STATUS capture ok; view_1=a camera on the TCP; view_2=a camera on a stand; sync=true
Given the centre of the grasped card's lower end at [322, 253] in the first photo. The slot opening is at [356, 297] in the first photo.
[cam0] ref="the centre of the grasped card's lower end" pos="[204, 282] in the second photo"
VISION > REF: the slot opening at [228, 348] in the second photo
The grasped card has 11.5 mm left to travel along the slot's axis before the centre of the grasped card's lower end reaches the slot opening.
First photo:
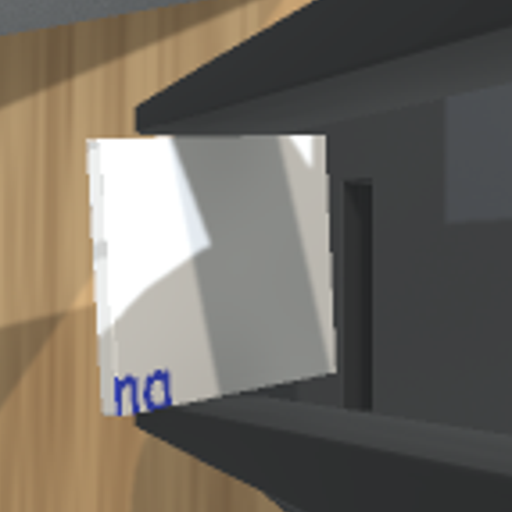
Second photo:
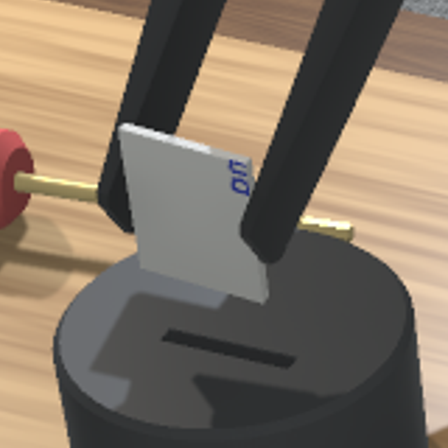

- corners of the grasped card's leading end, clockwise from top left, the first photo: [308, 135], [326, 134], [337, 371], [319, 371]
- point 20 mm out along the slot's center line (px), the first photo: [257, 297]
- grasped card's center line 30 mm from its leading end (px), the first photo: [117, 276]
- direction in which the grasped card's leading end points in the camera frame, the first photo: [0.74, -0.08, 0.67]
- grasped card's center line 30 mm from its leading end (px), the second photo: [185, 152]
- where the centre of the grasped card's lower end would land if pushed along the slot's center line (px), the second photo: [212, 336]
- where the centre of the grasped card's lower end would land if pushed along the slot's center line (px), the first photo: [376, 255]
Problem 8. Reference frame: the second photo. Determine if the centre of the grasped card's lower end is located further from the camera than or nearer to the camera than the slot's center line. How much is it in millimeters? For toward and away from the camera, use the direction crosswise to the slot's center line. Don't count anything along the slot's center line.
further, 4 mm
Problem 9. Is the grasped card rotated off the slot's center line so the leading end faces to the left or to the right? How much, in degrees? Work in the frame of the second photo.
0 deg
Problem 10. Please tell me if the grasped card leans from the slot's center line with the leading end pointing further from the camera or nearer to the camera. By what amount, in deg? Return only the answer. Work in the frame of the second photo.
further, 8 deg
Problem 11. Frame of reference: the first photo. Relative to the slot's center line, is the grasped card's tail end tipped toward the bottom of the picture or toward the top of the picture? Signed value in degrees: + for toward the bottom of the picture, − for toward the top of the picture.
5
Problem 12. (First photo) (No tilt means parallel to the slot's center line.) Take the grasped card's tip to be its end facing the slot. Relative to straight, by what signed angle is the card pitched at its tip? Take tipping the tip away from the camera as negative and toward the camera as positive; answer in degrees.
+6°
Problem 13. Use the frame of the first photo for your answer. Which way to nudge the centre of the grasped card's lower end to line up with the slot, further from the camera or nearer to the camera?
further
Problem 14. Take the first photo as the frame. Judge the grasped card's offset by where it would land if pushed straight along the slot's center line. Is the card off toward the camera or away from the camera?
toward the camera
